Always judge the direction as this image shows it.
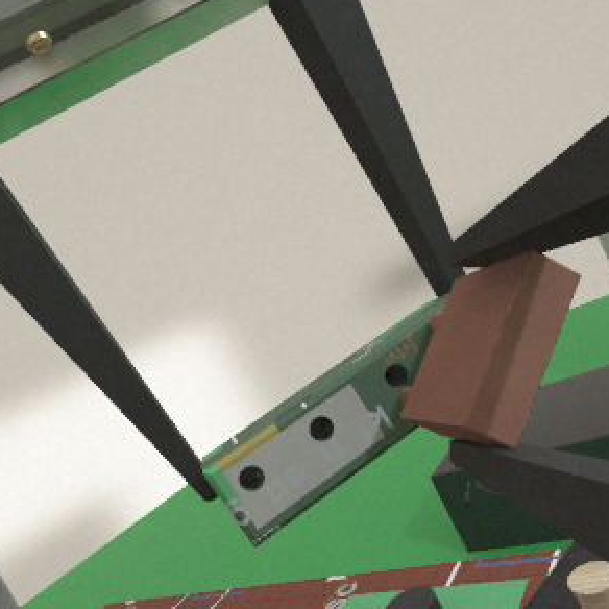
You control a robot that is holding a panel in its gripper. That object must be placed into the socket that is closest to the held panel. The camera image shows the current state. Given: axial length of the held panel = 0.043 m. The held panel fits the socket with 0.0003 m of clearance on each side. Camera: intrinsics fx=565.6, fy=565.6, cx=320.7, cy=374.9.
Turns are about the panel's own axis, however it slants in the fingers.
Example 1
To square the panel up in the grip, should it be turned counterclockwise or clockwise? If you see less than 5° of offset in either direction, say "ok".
Counterclockwise
